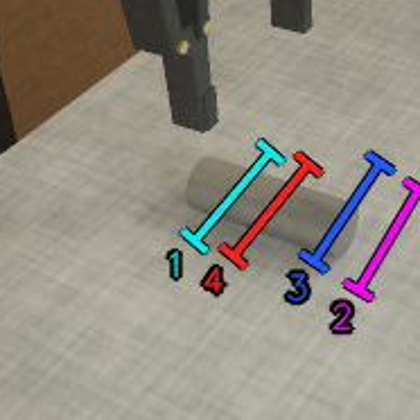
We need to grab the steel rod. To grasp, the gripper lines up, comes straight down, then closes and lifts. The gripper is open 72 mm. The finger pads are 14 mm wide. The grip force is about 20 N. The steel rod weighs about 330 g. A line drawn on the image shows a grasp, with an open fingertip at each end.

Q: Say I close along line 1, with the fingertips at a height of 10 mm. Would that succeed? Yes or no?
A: Yes
